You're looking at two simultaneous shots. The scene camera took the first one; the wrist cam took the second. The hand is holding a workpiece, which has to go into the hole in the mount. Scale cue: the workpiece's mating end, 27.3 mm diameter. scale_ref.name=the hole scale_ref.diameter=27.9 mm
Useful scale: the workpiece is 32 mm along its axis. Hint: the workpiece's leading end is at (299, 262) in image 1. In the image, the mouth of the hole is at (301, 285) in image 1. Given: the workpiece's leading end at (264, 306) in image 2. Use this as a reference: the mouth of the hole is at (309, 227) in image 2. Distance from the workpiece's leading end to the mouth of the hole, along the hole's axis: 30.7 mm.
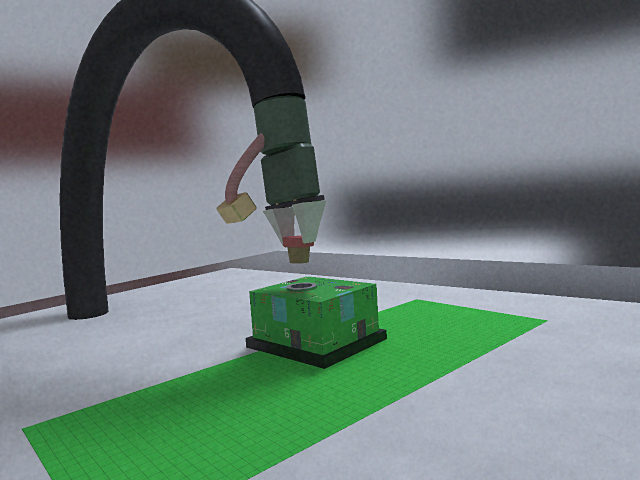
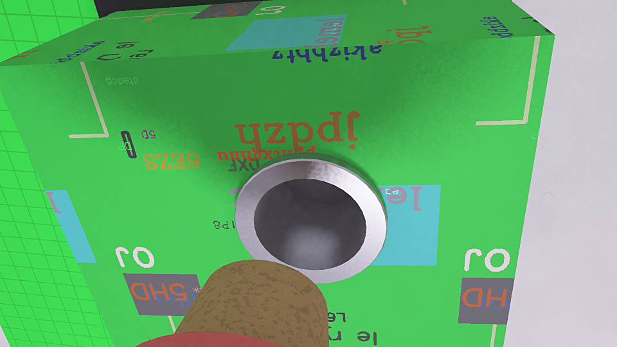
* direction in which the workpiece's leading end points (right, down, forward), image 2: [0.11, -0.55, 0.83]

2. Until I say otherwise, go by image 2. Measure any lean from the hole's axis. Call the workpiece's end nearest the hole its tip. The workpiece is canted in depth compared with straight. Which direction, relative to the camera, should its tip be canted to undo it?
Away from the camera

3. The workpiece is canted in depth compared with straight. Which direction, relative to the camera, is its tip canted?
Toward the camera
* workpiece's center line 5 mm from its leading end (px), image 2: (258, 328)
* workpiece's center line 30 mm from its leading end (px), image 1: (298, 238)
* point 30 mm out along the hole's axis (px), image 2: (289, 322)

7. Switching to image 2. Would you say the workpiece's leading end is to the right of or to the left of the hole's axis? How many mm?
left, 5 mm

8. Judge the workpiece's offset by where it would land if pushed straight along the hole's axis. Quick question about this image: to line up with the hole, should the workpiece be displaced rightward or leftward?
It should be displaced rightward.
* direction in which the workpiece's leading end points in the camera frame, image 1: [0.03, 1.00, 0.08]
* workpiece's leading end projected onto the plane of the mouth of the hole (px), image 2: (291, 210)
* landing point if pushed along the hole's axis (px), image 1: (301, 286)

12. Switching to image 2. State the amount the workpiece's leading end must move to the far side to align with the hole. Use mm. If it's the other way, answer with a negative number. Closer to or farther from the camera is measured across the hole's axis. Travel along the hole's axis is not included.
4

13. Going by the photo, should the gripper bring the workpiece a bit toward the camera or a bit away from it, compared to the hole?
A bit away from the camera, 4 mm.
